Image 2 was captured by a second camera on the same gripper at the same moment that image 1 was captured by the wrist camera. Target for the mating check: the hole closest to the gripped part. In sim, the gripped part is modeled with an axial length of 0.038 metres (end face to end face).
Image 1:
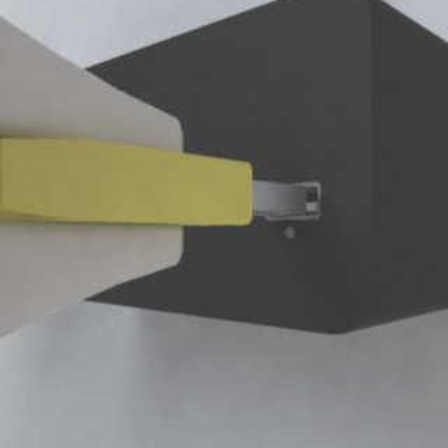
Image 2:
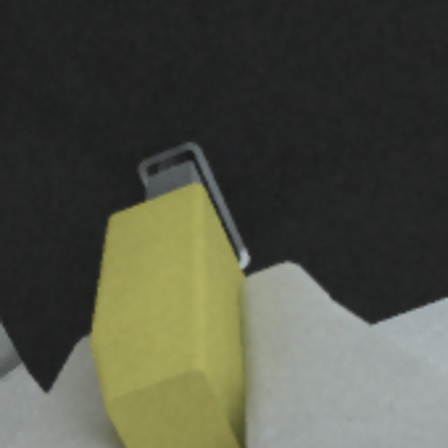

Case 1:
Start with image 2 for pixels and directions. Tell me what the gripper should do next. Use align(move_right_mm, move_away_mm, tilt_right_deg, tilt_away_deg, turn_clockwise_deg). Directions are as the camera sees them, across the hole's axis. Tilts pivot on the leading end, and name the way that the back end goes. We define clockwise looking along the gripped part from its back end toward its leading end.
align(0.0, -0.1, 0, 0, 0)
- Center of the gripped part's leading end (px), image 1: (282, 201)
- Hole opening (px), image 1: (291, 201)
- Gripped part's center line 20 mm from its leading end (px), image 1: (159, 191)
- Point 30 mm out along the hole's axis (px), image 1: (91, 186)
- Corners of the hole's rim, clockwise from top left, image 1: (267, 189), (317, 186), (317, 215), (267, 216)
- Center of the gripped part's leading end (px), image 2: (194, 225)
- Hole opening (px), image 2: (194, 215)
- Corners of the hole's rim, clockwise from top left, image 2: (144, 167), (192, 148), (243, 261), (196, 278)
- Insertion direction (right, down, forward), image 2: [0.00, -0.45, 0.89]
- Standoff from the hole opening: 2 mm
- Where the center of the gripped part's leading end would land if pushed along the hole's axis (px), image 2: (194, 215)
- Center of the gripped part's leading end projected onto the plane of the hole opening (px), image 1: (292, 201)
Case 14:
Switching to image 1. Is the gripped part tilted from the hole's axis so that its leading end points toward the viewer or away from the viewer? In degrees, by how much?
0°
